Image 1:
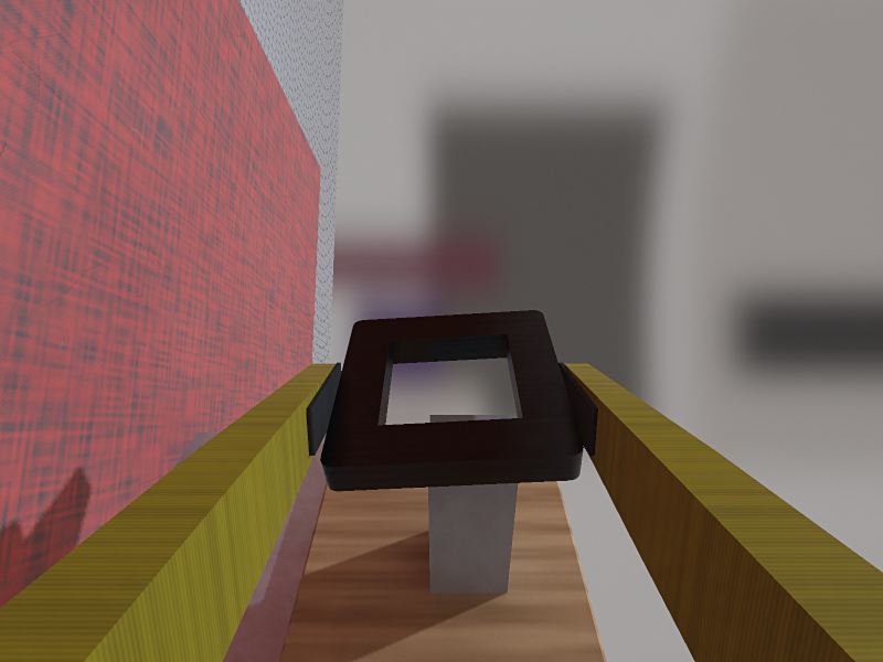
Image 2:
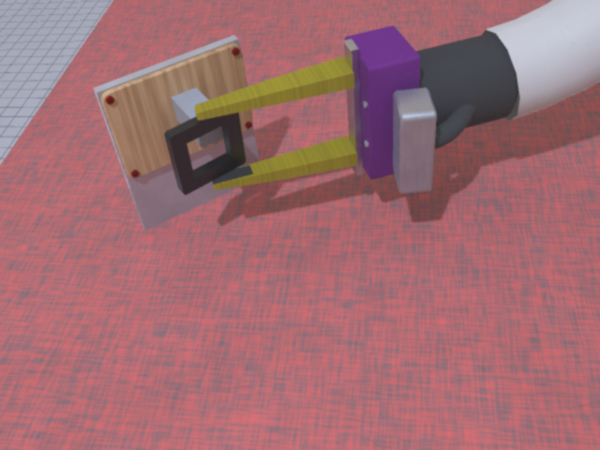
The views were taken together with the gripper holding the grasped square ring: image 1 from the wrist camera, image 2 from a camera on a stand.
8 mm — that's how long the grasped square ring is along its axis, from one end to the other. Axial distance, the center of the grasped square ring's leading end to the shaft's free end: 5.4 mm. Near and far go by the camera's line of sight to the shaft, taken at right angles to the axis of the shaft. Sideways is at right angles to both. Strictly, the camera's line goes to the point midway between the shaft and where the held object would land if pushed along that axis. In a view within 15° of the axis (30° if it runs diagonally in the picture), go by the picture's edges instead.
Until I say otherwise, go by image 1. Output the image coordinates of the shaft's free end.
(471, 441)

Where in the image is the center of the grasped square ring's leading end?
(450, 399)

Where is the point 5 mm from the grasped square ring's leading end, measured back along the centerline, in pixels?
(449, 384)

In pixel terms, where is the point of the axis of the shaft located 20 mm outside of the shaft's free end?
(473, 372)

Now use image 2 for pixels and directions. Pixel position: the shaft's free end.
(211, 131)

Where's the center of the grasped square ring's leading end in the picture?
(204, 145)

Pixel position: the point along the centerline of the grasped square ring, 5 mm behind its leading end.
(208, 149)

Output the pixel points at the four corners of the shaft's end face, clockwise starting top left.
(195, 124), (222, 113), (226, 137), (201, 148)

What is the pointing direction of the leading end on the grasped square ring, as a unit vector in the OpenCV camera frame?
[-0.61, -0.56, 0.56]

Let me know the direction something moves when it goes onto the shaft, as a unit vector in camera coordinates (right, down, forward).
[-0.52, -0.56, 0.64]

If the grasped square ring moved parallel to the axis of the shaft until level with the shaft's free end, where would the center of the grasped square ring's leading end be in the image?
(201, 141)

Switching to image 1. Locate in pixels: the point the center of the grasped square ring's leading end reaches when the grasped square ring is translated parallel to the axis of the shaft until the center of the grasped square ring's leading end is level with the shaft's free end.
(450, 416)

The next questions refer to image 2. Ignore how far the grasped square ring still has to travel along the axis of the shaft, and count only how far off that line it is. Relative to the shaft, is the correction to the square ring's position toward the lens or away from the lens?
Toward the lens

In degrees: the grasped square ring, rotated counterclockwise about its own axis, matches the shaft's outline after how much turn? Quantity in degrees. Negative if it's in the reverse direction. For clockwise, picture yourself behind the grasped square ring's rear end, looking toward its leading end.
-0.1

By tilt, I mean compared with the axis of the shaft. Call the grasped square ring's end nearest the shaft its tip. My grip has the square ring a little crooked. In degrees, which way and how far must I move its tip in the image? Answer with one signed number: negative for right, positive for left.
-3.5°

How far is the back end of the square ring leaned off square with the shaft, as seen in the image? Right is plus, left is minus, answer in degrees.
3.5°

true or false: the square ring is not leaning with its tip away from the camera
true
